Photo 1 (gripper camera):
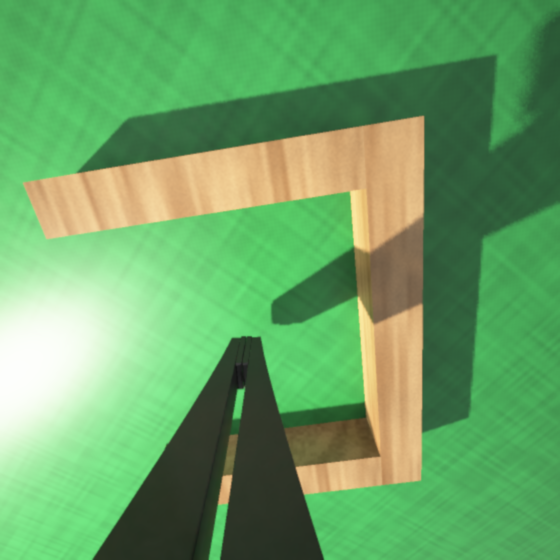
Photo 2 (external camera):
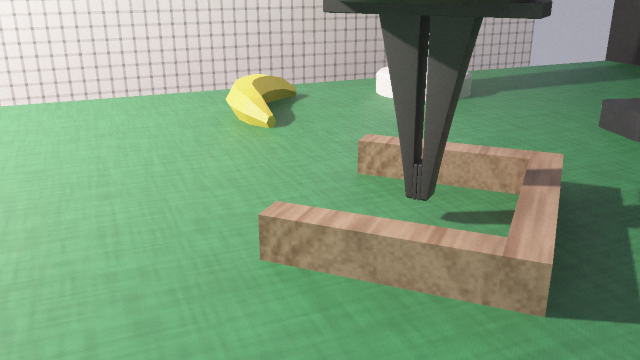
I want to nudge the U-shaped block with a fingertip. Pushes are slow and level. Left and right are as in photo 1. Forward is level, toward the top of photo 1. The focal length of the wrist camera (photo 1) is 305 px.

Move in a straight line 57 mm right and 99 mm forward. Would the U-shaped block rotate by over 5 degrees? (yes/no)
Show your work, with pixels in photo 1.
The push goes from [247, 347] to [461, 7].
In photo 1, it goes mostly up.
The center of mass is at [302, 339].
The push's line passes left of the center of mass.
Pushing up, left of the center of mass, turns it clockwise.
Answer: yes

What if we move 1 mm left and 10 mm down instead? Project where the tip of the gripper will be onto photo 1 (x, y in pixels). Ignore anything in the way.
[247, 333]

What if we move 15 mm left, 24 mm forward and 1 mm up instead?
[198, 287]
